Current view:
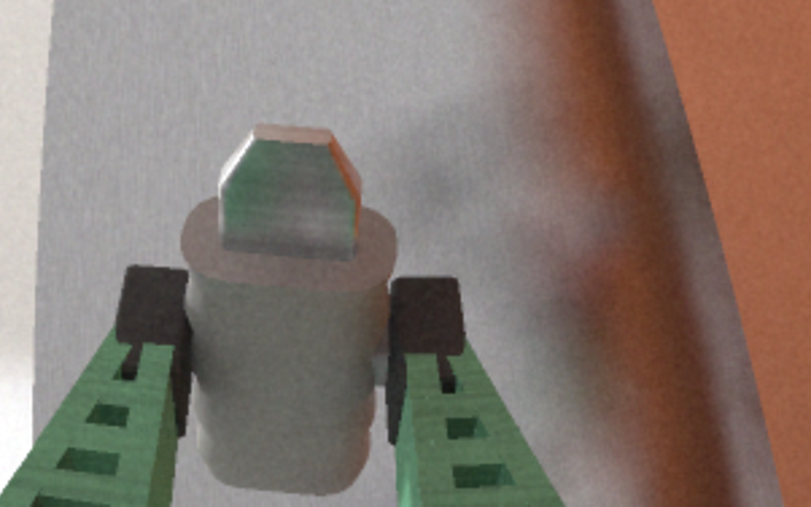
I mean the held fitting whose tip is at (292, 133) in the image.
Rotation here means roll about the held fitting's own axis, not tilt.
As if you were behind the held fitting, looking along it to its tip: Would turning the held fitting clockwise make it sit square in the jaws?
yes

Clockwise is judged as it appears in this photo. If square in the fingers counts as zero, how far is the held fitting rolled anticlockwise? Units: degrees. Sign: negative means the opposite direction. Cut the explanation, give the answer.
-4

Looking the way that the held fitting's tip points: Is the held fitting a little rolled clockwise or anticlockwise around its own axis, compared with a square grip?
anticlockwise
